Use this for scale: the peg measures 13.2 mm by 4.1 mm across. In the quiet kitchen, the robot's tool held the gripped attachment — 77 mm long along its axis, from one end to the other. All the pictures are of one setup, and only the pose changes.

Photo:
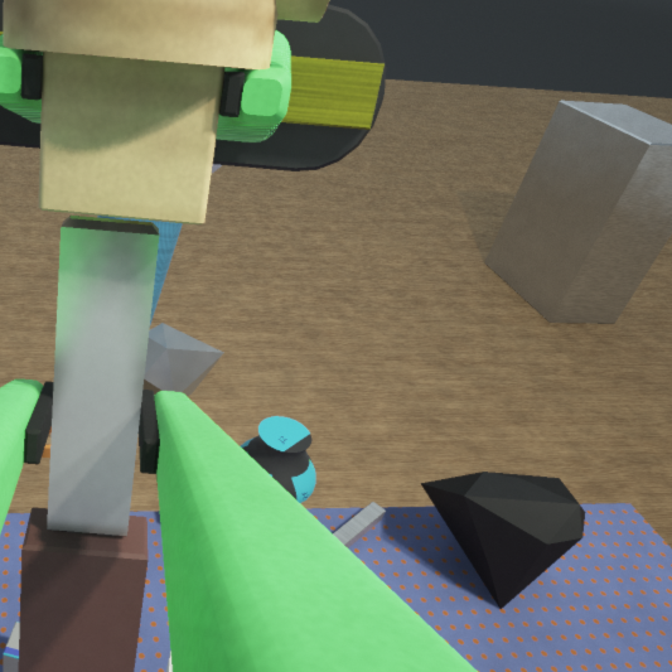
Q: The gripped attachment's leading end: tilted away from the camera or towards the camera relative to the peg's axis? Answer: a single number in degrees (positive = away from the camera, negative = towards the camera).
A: 0
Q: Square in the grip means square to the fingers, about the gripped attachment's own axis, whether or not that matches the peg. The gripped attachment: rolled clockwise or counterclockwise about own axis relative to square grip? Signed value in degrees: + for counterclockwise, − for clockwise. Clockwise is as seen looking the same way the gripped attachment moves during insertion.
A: 0
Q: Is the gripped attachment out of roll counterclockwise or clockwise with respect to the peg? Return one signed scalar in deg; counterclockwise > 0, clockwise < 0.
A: -2
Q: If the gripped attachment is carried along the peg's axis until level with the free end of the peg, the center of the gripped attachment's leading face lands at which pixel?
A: (122, 222)

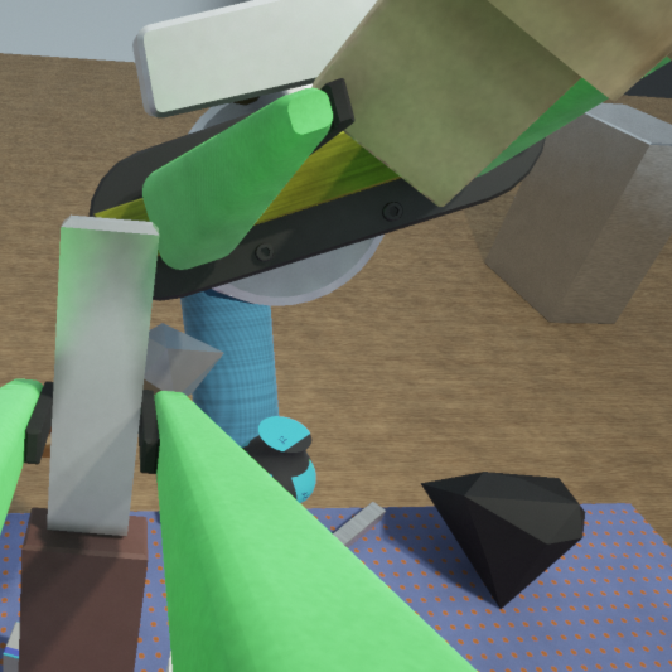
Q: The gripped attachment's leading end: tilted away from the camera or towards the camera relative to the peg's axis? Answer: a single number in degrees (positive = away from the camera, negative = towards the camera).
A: 16
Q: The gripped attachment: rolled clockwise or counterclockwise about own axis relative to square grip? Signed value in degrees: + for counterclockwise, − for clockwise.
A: -34
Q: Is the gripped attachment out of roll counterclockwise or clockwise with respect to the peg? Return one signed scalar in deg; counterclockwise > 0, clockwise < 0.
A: -14
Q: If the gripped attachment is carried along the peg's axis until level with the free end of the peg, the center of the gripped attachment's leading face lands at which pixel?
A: (352, 243)

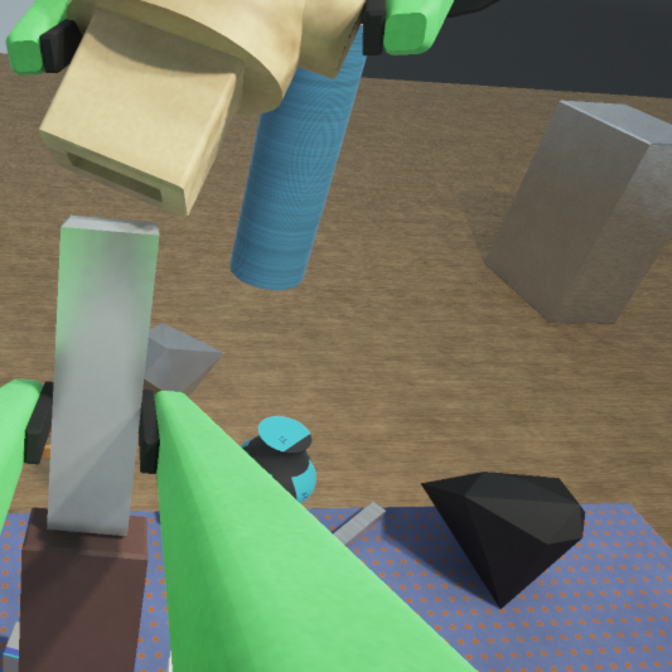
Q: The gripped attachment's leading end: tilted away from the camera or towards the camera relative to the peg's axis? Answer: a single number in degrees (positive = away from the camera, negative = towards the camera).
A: -25
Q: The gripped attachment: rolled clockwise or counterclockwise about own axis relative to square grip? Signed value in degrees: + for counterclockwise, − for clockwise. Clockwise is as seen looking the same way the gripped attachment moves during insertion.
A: 8
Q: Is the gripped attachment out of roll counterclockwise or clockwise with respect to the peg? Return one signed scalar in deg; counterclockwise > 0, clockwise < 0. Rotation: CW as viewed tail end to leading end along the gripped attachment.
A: -15
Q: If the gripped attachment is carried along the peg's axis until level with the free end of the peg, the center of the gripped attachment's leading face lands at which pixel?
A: (111, 215)
